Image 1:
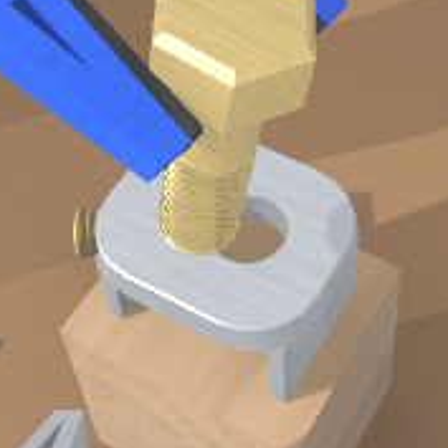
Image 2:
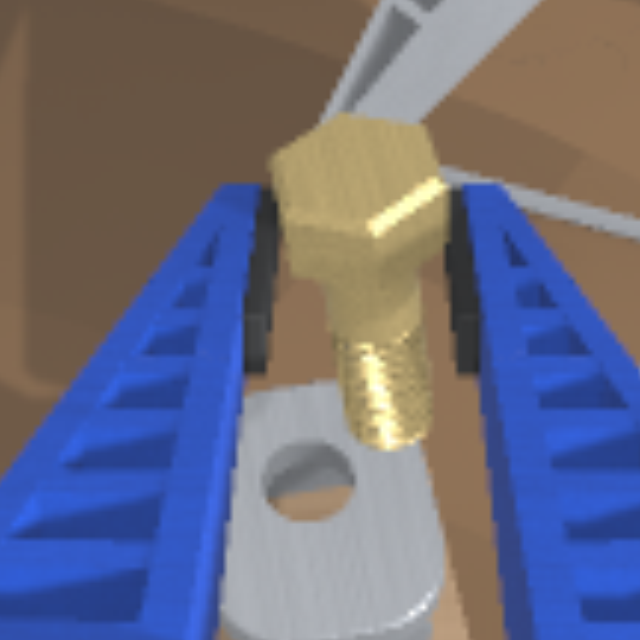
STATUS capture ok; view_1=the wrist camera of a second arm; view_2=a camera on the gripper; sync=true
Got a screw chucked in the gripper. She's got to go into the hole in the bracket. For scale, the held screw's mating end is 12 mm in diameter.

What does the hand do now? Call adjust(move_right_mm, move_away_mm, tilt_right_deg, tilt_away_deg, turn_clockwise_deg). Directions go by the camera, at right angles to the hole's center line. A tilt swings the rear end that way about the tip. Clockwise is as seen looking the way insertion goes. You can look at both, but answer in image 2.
adjust(-11.3, -1.2, 6, -9, 0)
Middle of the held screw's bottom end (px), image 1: (198, 222)
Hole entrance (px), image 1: (247, 228)
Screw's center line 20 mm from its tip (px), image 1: (213, 141)
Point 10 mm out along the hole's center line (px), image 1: (244, 192)
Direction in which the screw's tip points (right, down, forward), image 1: [-0.17, 0.65, 0.74]
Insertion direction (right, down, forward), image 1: [0.01, 0.68, 0.74]
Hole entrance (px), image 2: (307, 480)
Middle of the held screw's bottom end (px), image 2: (389, 416)
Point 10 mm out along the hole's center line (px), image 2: (305, 446)
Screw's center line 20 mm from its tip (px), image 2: (375, 316)
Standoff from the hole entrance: 15.7 mm
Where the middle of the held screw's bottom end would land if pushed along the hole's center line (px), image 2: (388, 472)
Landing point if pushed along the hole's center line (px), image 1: (206, 279)
